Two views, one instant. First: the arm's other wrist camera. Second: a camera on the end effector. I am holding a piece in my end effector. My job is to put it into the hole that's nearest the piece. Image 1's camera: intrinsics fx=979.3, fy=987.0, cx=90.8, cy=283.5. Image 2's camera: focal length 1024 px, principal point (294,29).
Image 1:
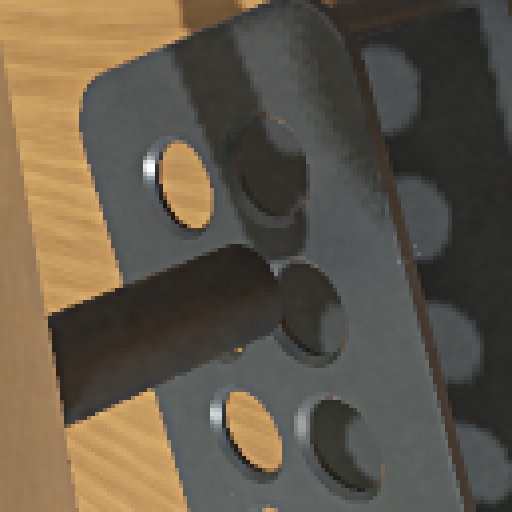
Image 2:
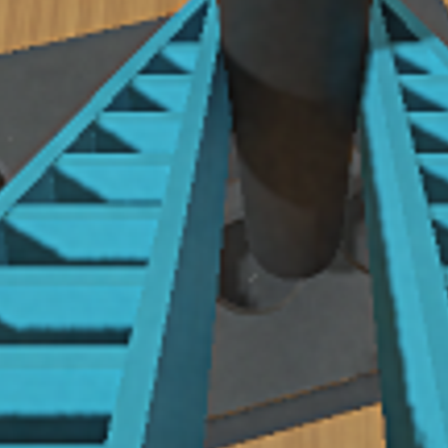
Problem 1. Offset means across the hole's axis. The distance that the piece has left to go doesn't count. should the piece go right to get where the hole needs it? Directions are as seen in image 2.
no
